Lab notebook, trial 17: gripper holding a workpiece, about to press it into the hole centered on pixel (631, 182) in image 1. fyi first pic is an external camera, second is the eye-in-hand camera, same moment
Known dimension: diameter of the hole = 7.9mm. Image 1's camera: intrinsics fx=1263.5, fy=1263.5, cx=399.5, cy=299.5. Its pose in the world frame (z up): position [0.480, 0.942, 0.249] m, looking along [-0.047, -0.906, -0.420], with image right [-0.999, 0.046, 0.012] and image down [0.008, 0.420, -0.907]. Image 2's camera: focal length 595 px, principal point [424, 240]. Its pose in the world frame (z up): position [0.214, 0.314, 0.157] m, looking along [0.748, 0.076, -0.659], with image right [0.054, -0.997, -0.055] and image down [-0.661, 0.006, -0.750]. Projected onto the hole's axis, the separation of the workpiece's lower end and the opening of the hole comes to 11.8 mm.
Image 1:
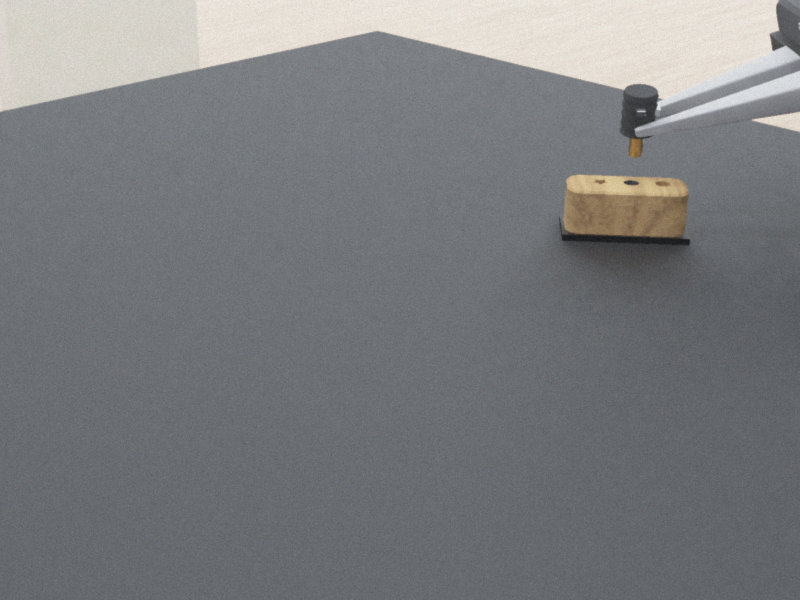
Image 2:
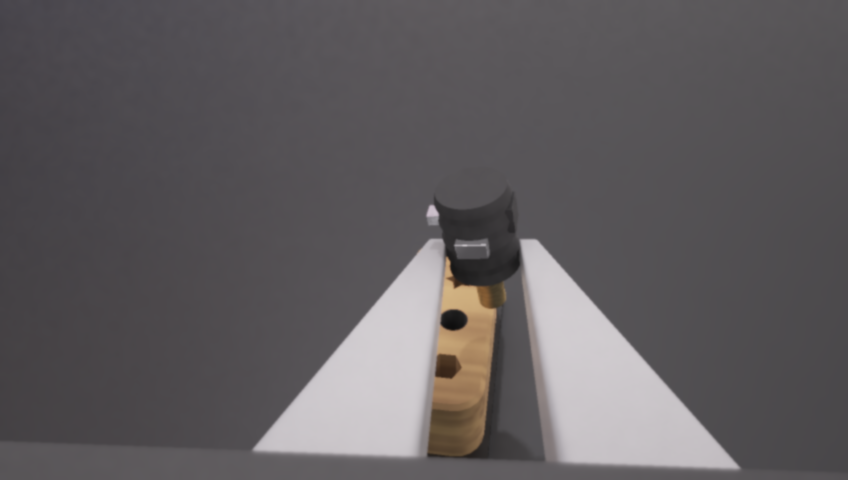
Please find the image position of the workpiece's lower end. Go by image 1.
[634, 154]
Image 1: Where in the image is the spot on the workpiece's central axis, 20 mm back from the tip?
[638, 120]
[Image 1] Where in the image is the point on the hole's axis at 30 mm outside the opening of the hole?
[636, 127]
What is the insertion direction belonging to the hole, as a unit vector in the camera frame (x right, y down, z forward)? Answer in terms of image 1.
[-0.01, 0.91, 0.42]
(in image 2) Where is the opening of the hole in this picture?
[453, 319]
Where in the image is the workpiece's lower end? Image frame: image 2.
[492, 299]
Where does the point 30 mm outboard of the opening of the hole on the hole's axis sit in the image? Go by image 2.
[450, 241]
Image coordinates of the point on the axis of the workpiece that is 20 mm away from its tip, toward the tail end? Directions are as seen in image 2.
[481, 242]
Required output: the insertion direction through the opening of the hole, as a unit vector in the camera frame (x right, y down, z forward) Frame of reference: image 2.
[0.05, 0.75, 0.66]
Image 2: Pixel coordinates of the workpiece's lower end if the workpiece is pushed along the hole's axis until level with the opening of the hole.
[491, 328]
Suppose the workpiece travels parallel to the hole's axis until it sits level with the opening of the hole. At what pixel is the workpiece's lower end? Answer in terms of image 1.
[632, 175]
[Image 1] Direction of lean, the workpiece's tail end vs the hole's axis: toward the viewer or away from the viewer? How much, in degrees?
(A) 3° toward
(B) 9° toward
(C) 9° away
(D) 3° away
B
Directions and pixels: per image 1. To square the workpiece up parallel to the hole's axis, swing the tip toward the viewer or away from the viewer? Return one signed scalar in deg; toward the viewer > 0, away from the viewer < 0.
9
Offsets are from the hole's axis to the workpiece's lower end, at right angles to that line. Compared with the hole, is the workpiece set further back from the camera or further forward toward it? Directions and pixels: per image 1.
Further back
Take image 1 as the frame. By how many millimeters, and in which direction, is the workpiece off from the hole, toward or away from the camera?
11.3 mm away from the camera
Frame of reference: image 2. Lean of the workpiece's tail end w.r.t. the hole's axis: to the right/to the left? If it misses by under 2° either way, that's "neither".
Left
